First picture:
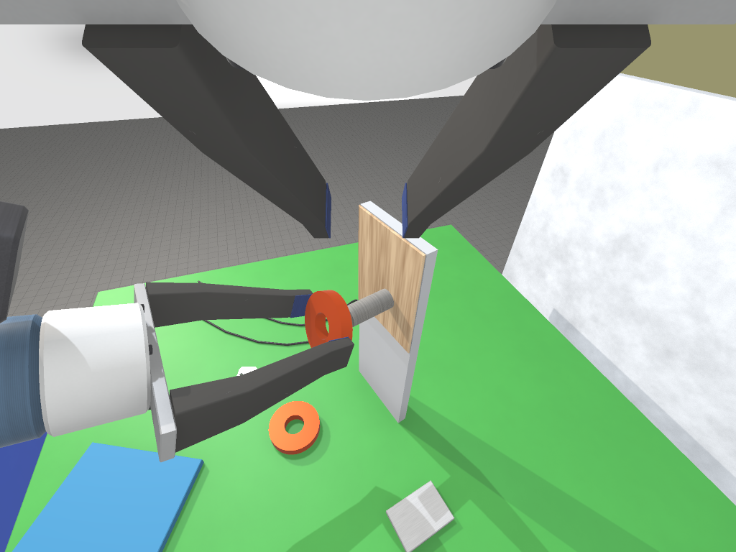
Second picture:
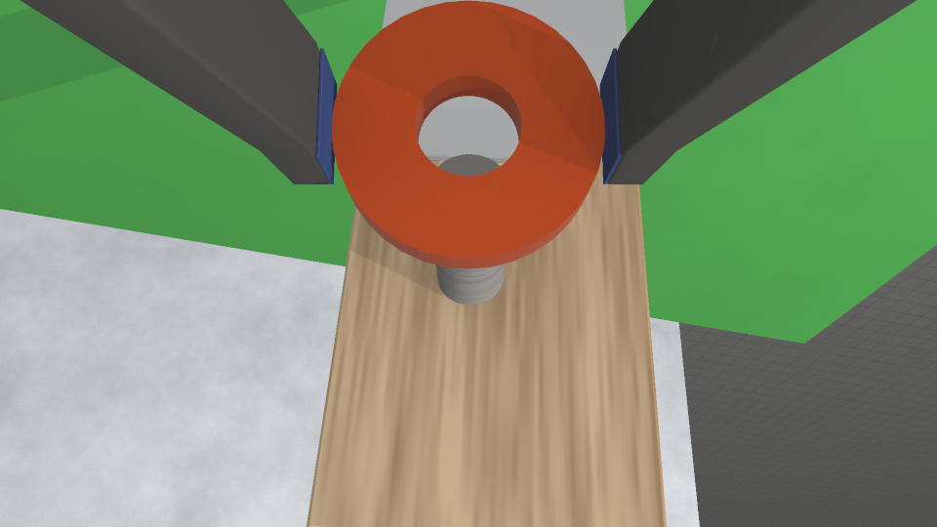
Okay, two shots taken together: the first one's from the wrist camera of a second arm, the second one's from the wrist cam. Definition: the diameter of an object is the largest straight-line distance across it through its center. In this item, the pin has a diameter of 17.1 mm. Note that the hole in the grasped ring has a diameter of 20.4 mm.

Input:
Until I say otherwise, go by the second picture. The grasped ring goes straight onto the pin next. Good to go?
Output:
No. Swing the grasped ring's tail end 21° further from the camera, pivoting on its leading end. Then slide it straight on.
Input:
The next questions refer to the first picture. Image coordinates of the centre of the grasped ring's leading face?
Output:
[332, 324]
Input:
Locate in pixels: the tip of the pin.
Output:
[348, 317]
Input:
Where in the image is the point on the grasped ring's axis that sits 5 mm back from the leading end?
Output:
[327, 325]
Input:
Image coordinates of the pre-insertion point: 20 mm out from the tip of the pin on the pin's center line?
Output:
[325, 327]
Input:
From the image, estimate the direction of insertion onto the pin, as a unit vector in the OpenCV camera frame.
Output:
[0.83, -0.35, 0.44]
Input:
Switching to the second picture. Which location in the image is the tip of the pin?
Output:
[469, 184]
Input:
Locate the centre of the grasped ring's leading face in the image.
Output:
[468, 142]
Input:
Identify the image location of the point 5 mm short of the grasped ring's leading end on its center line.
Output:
[468, 133]
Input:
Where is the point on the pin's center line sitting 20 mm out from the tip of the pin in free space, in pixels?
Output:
[468, 121]
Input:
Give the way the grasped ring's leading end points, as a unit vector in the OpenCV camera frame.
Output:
[0.00, 0.21, 0.98]
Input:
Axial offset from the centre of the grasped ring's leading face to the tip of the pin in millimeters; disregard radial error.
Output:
14.1 mm
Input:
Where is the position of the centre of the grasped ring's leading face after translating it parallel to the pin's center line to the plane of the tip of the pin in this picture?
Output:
[469, 185]
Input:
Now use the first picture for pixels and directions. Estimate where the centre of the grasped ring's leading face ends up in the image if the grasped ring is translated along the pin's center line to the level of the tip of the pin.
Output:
[348, 316]
